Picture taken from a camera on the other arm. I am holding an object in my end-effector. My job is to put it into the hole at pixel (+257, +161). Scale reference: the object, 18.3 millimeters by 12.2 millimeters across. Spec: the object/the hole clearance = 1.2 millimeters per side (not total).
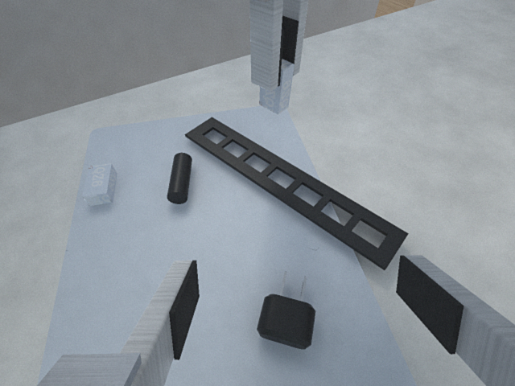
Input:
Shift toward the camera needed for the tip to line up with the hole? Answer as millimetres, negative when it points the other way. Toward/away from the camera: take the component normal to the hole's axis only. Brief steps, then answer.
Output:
Tip at (273, 106), hole at (257, 161)
Gap along the axis ≈ 47.1 mm
Pushed straight in, it lands at (271, 152)
Its miss has a component of 9.4 px away from the camera
Scale that way ≈ 0.81 px/mm
Offset = 9.4 / 0.81 = 11.6 mm
So: 11.6

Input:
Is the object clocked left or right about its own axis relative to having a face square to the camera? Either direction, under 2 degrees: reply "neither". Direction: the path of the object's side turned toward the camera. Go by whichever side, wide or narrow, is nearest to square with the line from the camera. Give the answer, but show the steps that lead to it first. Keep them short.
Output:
Across its tip, its midline runs from (265, 102) to (282, 111)
Square to the camera, that would run from (262, 106) to (284, 107)
So it's rolled about 36° left
So: left

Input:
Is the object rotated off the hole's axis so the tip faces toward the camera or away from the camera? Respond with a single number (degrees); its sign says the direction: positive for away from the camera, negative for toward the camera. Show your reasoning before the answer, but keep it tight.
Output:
If it were straight, the object would be seen about 55° from end-on
It's seen about 56° from end-on
Its upper end leans 56 - 55 = 1° away from the camera, so its tip points toward the camera
So: -1

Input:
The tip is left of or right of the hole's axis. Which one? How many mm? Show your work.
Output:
Tip at (273, 106), hole at (257, 161)
Gap along the axis ≈ 47.1 mm
Pushed straight in, it lands at (271, 152)
Its miss has a component of 13.6 px right
Scale that way ≈ 1.15 px/mm
Offset = 13.6 / 1.15 = 11.8 mm
So: right, 11.8 mm
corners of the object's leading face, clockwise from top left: (260, 105), (269, 99), (286, 108), (277, 114)
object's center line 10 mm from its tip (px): (274, 94)
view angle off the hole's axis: 44 degrees
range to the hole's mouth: 24.4 cm
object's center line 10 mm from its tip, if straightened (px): (274, 95)
